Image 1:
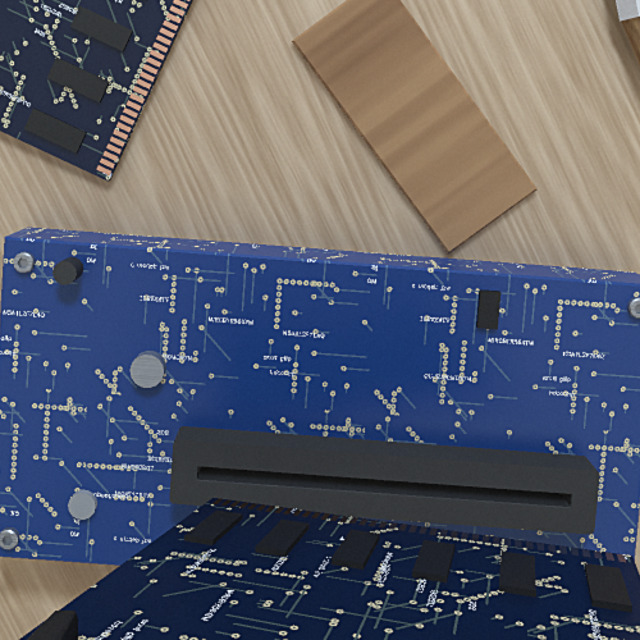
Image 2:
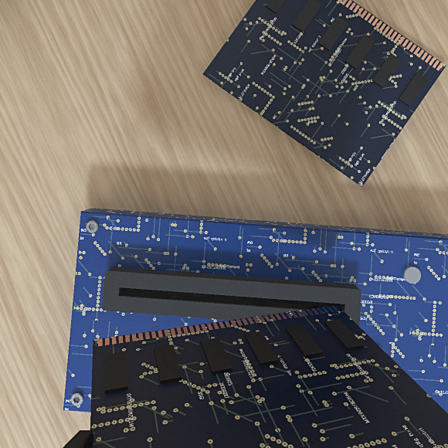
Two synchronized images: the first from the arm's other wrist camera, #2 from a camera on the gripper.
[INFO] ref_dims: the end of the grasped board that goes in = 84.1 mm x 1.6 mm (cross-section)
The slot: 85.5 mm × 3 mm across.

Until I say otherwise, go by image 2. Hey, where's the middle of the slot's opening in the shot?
(231, 300)
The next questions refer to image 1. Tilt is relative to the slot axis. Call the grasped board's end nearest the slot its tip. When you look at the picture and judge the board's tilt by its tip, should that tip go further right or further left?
The tip should go further left.
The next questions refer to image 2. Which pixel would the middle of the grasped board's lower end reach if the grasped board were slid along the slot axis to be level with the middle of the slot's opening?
(226, 304)
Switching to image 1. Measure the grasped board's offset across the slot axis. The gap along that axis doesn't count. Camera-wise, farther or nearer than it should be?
Nearer
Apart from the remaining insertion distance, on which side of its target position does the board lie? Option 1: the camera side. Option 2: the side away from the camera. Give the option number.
1
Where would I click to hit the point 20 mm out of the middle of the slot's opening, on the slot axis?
(394, 540)
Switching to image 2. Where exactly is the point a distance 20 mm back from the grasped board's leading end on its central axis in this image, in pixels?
(244, 360)
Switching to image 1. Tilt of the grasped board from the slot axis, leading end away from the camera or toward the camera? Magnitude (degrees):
Away, 15.9°
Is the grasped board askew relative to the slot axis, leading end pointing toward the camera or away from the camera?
Away
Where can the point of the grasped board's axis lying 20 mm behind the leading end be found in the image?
(386, 567)
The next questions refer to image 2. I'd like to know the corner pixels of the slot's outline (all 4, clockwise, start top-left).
(121, 287), (343, 304), (342, 312), (120, 295)
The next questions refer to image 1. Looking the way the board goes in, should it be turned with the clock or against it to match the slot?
With it
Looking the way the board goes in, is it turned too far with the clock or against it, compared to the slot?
Against it
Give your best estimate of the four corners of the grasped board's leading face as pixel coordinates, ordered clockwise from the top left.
(221, 498), (620, 553), (621, 563), (221, 506)
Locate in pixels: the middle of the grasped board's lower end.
(404, 528)
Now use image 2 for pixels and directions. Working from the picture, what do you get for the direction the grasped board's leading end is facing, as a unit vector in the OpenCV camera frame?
[-0.29, -0.17, 0.94]
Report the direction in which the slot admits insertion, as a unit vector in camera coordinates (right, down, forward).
[0.00, 0.04, 1.00]
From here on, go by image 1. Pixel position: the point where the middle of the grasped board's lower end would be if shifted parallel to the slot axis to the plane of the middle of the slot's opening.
(393, 479)
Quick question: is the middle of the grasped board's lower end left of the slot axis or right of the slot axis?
Right
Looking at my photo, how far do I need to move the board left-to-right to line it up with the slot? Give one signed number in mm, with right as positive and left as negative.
-2.5 mm
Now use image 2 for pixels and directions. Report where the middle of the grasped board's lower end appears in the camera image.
(225, 322)
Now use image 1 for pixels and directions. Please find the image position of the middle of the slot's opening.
(384, 487)
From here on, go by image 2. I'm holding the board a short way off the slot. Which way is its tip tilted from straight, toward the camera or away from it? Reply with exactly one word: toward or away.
toward
